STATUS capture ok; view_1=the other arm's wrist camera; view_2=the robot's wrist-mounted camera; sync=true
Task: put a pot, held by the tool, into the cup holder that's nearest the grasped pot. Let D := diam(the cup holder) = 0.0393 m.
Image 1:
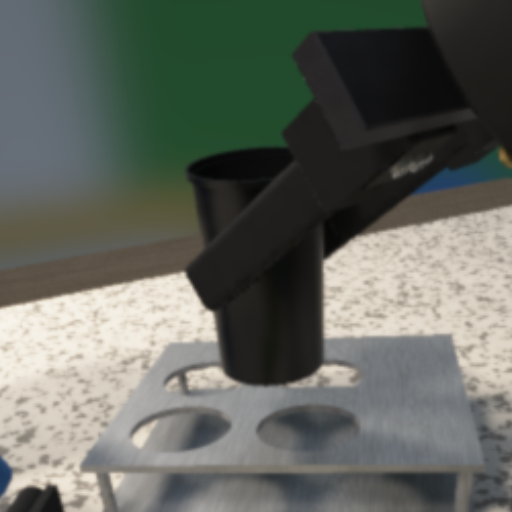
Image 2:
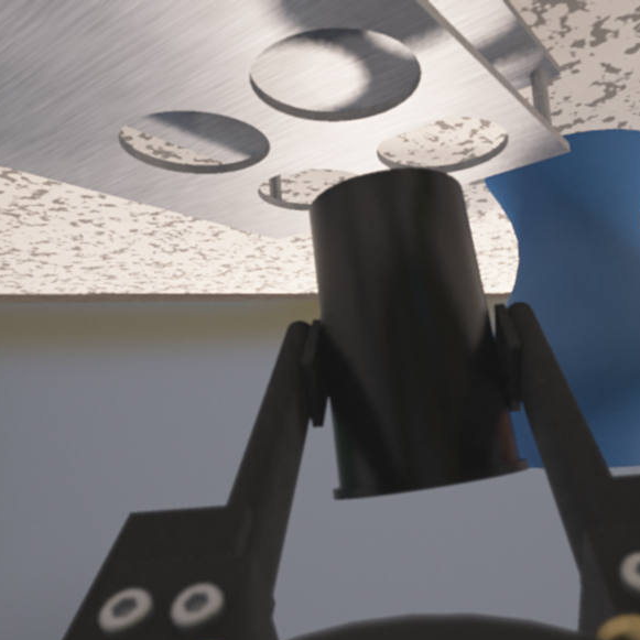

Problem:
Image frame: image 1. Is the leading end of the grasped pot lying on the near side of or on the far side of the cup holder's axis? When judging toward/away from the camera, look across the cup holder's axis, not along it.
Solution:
Near side
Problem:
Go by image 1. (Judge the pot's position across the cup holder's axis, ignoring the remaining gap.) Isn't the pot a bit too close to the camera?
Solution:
Yes
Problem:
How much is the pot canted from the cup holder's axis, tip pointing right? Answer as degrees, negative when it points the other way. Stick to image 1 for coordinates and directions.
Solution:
0
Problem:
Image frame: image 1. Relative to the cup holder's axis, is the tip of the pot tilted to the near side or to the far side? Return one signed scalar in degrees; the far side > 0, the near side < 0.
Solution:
6
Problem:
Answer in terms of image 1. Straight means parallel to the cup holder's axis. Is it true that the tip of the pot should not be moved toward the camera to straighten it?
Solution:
No
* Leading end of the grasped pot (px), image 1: [272, 360]
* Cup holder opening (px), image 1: [308, 426]
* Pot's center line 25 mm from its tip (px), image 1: [267, 292]
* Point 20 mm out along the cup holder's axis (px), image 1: [305, 376]
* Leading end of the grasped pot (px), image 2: [386, 205]
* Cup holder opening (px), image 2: [336, 81]
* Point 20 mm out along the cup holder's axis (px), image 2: [342, 164]
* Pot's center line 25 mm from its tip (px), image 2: [402, 306]
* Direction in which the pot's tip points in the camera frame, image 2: [-0.15, -0.97, 0.19]
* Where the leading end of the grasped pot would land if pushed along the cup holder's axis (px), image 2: [377, 94]
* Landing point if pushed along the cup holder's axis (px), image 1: [278, 431]
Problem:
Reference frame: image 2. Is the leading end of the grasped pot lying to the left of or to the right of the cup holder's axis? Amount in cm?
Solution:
0.93 cm right
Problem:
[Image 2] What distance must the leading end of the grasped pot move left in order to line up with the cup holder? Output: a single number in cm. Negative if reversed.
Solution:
0.93
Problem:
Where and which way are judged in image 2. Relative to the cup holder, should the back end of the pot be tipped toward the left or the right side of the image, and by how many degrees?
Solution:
Toward the left side, 4 degrees
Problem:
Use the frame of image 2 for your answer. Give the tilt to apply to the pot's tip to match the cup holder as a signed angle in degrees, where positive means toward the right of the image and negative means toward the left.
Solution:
+4°
